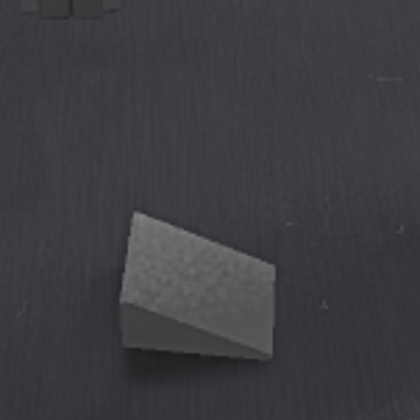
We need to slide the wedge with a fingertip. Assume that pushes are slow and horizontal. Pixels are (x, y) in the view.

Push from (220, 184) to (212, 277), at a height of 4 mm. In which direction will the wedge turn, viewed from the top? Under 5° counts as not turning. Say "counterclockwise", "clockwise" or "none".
clockwise
